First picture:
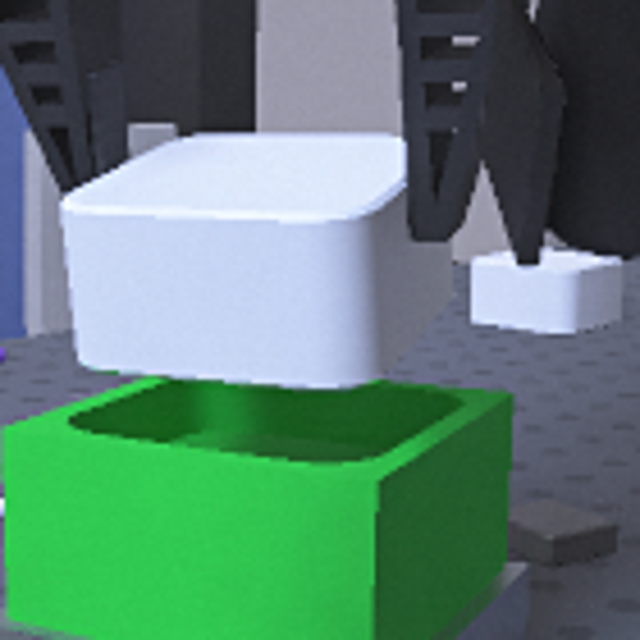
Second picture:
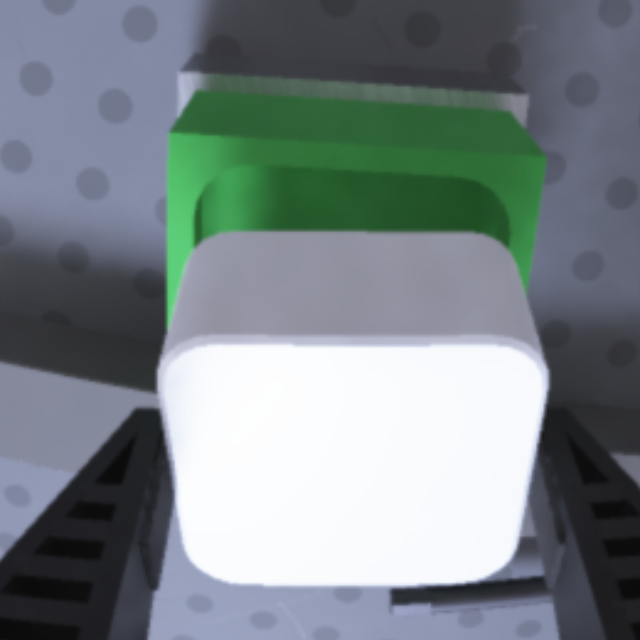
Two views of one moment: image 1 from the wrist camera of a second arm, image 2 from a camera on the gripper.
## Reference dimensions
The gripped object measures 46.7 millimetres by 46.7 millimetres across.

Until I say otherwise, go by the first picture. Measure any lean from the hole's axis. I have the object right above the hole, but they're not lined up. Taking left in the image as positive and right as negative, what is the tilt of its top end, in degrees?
4°

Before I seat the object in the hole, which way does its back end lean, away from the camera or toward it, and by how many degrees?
Toward the camera, by 9 degrees.

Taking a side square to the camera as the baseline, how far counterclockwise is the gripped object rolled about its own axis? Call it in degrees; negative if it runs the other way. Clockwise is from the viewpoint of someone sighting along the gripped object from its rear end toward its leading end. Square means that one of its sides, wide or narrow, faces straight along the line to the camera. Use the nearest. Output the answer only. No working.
-23

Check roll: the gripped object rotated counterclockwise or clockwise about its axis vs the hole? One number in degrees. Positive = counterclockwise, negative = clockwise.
+4

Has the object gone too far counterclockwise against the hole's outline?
Yes
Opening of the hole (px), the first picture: (272, 411)
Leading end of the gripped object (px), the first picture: (271, 329)
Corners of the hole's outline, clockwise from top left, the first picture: (41, 425), (205, 366), (481, 395), (359, 470)
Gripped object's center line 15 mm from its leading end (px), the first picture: (264, 231)
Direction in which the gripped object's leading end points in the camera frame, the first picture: [0.08, 0.97, 0.23]
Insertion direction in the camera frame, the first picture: [0.00, 1.00, 0.08]
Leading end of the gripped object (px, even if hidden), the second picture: (350, 362)
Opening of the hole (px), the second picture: (346, 317)
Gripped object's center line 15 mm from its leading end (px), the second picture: (351, 432)
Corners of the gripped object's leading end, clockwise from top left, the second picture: (186, 232), (515, 233), (485, 464), (212, 464)
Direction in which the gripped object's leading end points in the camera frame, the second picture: [-0.03, -0.44, 0.90]
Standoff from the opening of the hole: 12.8 mm
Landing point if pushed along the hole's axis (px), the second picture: (348, 323)
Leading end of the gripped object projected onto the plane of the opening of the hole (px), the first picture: (271, 413)
